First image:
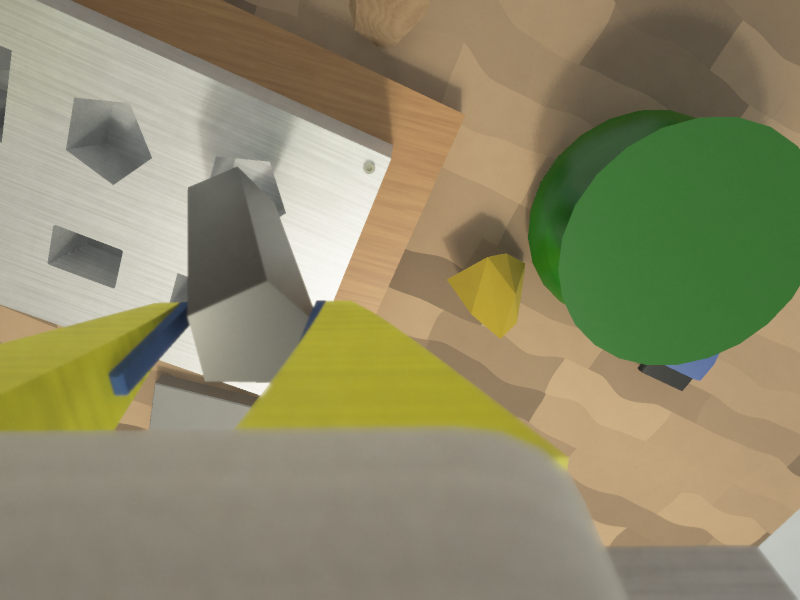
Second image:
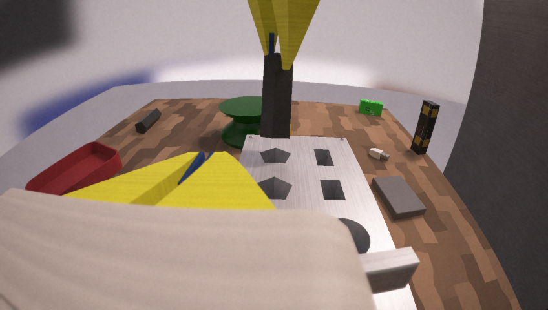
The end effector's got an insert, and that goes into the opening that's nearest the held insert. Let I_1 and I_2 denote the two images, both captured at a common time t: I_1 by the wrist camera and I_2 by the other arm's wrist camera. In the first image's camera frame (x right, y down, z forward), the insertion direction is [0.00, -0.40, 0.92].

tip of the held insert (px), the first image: (230, 208)
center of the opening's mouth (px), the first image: (244, 195)
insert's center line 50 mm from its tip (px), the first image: (245, 289)
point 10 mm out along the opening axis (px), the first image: (235, 201)
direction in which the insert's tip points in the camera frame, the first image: [-0.33, -0.52, 0.78]
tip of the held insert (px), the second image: (275, 137)
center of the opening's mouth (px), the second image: (275, 155)
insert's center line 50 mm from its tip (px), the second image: (278, 79)
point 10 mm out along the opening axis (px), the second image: (275, 145)
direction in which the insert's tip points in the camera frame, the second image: [-0.05, 0.99, 0.16]
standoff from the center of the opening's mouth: 17.8 mm
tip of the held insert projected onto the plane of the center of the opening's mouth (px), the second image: (275, 155)
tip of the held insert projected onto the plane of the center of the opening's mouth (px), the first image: (247, 197)
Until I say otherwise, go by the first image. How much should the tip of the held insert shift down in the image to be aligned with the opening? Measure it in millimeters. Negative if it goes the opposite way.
-0.4
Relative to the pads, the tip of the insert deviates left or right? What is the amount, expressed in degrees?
left, 19°
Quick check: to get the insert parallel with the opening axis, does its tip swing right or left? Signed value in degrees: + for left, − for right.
-19
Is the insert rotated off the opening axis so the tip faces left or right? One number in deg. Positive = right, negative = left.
-19
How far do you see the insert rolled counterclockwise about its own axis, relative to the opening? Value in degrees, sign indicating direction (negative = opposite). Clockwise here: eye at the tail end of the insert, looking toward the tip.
24
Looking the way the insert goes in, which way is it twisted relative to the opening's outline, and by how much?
Counterclockwise, 24°
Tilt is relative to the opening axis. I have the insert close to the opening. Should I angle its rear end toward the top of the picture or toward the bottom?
Top
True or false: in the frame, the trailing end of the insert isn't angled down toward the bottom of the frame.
False
